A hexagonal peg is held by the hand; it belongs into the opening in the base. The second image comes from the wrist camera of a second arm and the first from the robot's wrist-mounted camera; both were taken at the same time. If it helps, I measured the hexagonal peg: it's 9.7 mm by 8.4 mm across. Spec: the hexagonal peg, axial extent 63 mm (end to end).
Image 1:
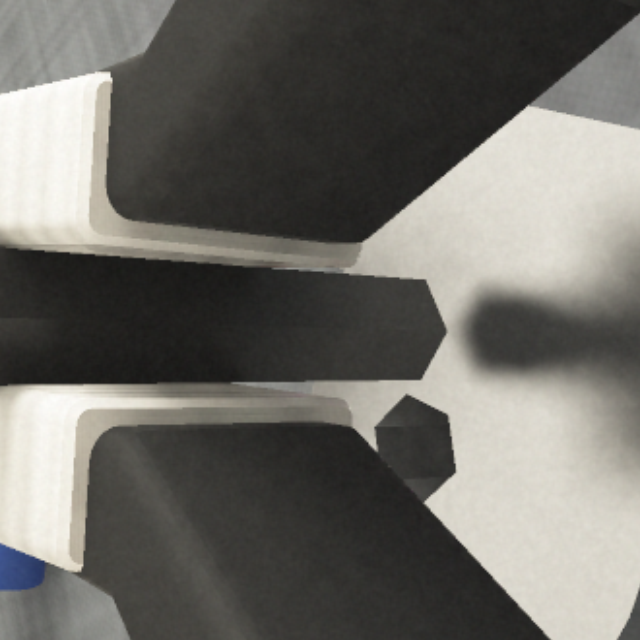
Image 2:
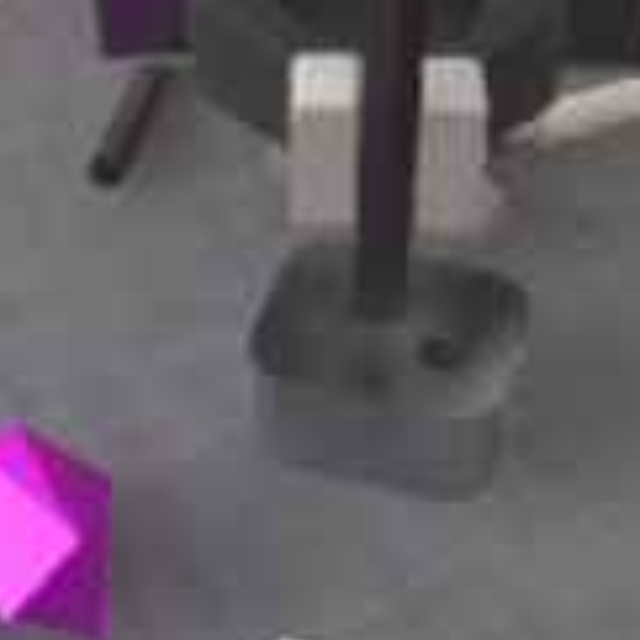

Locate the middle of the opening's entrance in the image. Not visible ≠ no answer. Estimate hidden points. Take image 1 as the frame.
(413, 448)
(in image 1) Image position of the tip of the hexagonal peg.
(400, 328)
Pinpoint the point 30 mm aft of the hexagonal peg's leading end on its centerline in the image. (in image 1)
(121, 319)
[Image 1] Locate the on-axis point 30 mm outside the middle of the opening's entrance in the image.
(151, 460)
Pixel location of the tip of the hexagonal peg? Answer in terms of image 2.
(377, 306)
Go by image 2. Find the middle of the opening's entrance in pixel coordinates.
(441, 352)
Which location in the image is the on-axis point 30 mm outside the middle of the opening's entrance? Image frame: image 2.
(456, 214)
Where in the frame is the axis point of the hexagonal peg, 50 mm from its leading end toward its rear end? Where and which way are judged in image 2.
(394, 43)
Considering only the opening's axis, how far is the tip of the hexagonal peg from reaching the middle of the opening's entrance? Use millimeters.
6.9 mm
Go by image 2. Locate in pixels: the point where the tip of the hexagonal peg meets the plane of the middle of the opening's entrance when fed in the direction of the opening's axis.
(376, 336)
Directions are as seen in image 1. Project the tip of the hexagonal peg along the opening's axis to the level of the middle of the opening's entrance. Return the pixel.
(451, 331)
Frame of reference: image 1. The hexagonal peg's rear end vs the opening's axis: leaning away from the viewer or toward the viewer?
toward
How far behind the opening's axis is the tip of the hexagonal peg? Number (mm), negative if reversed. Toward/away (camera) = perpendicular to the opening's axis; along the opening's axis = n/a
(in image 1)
-4.5
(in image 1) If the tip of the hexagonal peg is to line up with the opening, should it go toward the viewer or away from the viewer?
away
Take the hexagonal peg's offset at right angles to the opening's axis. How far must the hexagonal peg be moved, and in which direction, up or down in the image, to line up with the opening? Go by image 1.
10.5 mm down
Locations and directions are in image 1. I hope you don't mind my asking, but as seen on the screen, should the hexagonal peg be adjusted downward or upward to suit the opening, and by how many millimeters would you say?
Downward, 10.5 mm
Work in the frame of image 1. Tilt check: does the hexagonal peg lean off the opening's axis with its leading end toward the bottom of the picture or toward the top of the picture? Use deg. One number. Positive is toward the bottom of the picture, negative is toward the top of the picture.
-1
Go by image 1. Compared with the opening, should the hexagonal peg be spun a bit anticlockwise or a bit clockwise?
clockwise
